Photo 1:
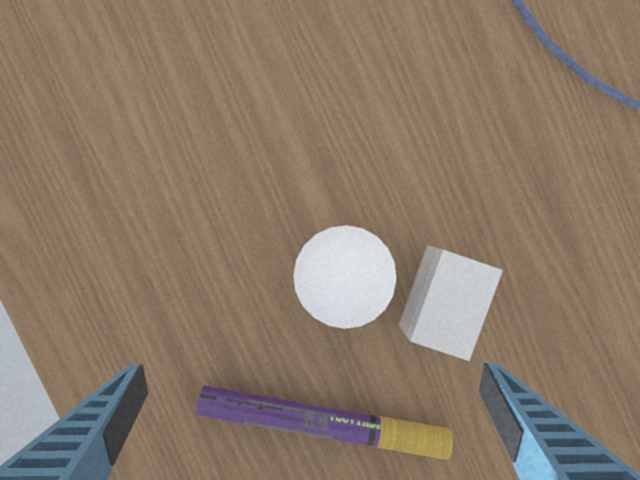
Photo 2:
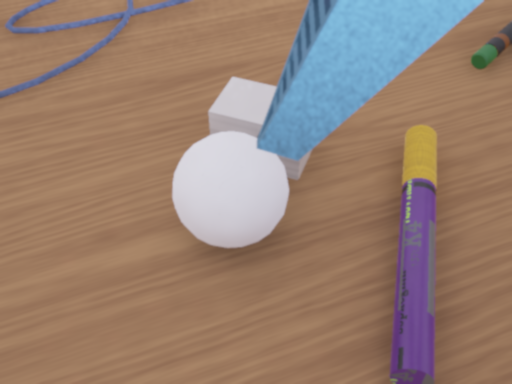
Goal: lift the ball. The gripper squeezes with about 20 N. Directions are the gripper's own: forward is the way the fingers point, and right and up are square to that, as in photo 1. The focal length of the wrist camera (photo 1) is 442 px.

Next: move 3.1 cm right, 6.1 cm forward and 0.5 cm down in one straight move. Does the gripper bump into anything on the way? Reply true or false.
false

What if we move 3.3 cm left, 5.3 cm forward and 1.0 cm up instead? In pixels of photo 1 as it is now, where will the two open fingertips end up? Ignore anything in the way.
(107, 271) and (361, 270)

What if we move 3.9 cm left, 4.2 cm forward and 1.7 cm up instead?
(73, 268) and (347, 267)
